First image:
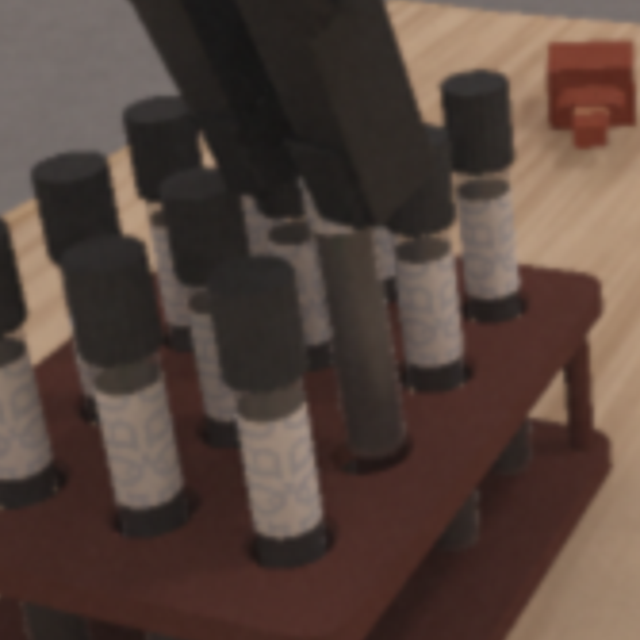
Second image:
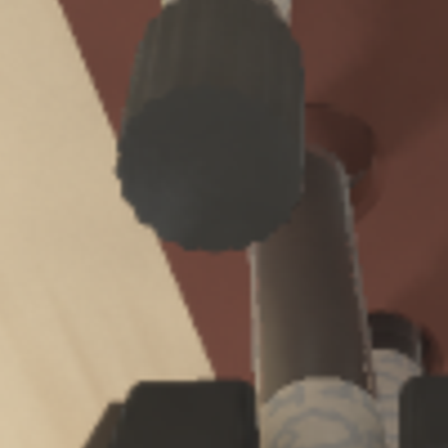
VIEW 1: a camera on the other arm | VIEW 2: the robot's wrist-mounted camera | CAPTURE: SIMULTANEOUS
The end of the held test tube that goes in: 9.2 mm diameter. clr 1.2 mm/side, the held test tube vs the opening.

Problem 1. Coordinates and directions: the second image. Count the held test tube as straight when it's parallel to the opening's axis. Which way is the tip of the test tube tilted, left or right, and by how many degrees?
Left, 3 degrees

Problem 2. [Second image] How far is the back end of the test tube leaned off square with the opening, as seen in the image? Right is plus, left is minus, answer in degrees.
3°

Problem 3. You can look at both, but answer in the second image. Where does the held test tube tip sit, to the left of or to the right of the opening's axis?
Left
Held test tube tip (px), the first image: (377, 443)
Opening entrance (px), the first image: (369, 448)
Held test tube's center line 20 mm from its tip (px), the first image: (358, 326)
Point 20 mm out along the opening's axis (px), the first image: (354, 334)
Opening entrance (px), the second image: (313, 170)
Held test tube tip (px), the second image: (296, 181)
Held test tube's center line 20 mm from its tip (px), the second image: (307, 300)
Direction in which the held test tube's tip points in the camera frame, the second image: [-0.10, -0.65, 0.75]
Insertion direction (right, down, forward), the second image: [-0.05, -0.65, 0.76]
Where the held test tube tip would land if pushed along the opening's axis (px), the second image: (296, 173)
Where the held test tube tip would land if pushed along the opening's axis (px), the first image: (378, 450)

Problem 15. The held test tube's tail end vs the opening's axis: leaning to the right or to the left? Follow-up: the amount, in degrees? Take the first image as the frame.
2° left

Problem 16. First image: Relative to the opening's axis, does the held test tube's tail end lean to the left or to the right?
Left
